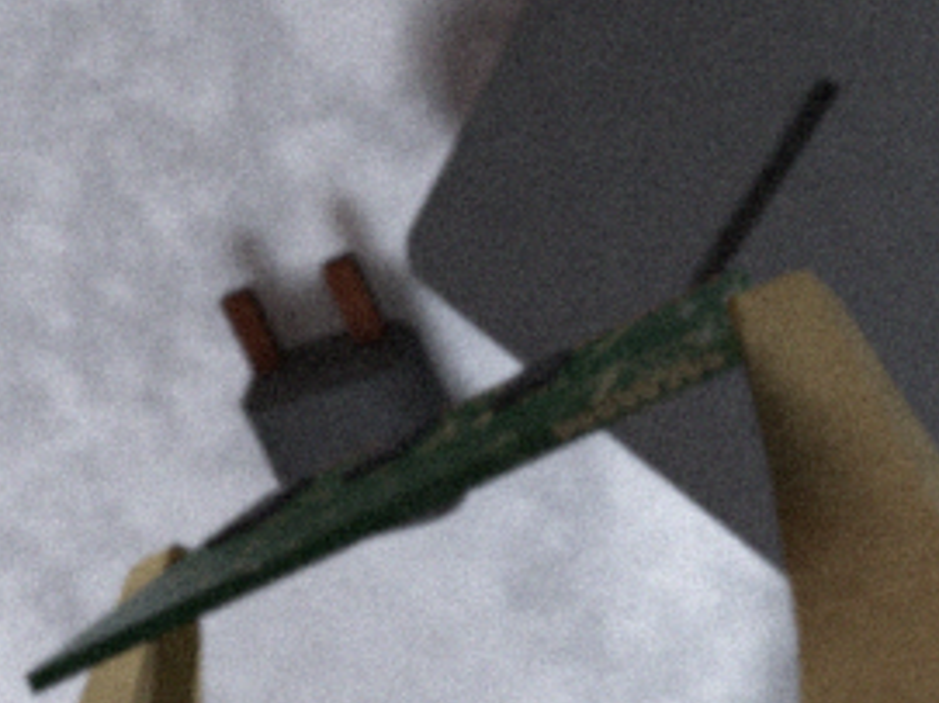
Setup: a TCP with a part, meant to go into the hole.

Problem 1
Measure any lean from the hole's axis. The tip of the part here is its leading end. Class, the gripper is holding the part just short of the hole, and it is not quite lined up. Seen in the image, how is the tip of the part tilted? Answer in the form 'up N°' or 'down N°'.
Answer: down 10°

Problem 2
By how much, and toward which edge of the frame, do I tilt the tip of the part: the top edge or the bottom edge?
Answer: 10° toward the top edge

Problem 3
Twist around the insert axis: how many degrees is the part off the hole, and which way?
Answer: 29°, clockwise

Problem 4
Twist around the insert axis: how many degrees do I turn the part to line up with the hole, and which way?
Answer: 29°, counterclockwise

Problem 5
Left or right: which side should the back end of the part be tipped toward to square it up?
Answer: Left

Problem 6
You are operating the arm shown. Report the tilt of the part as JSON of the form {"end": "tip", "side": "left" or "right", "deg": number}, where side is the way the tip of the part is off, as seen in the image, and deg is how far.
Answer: {"end": "tip", "side": "left", "deg": 13}

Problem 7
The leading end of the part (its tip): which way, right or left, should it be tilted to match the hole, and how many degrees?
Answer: Right, 13°

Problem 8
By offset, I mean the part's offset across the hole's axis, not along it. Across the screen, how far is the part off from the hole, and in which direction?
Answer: 5 mm to the left

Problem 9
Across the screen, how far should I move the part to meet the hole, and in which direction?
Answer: 5 mm to the right

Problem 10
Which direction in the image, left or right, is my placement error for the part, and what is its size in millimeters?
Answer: Left, 5 mm
